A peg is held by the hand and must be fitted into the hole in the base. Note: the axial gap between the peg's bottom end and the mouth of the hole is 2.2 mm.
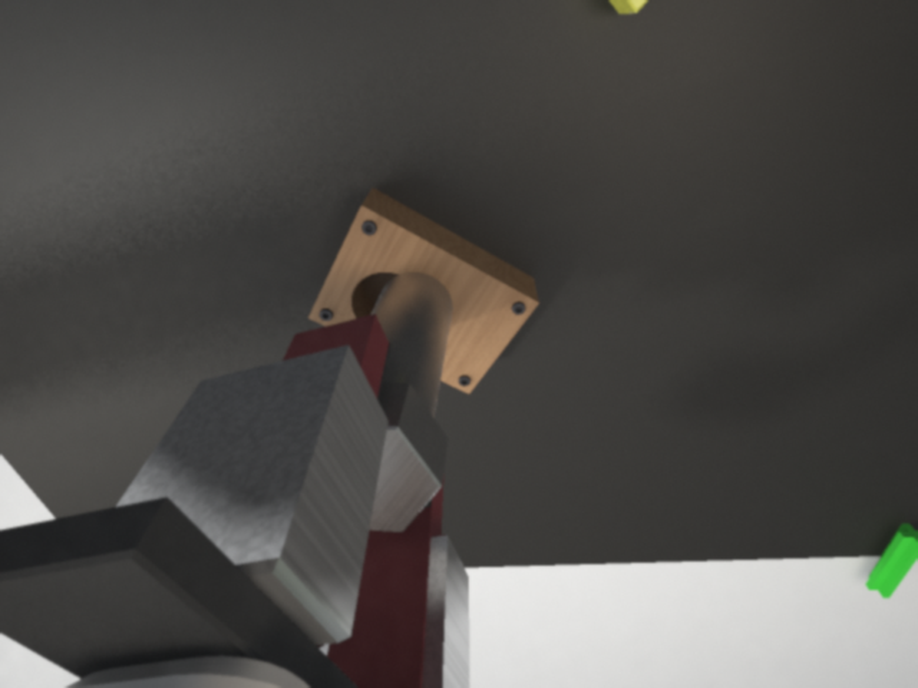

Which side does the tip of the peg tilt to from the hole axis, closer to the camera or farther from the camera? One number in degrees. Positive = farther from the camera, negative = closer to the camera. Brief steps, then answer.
If it were straight, the peg would be seen about 30° from end-on
It's seen about 27° from end-on
Its rear end leans 30 - 27 = 3° closer to the camera, so its tip points farther from the camera
=> 3

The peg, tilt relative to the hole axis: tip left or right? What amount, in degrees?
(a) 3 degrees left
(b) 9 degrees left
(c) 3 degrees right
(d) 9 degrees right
c

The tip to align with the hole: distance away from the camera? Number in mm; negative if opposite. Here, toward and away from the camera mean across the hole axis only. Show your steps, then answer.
Tip at (416, 306), hole at (388, 305)
Gap along the axis ≈ 2.2 mm
Pushed straight in, it lands at (416, 303)
Its miss has a component of 9.3 px closer to the camera
Scale that way ≈ 2.29 px/mm
Offset = 9.3 / 2.29 = 4.1 mm
=> 4.1
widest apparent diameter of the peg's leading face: 74 px
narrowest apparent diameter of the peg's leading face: 65 px
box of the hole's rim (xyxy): [351, 272, 424, 336]
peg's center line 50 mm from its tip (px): (391, 381)
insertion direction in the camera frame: [0.03, -0.55, 0.83]
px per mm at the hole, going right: 2.7
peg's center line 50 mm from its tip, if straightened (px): (398, 390)
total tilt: 4 degrees
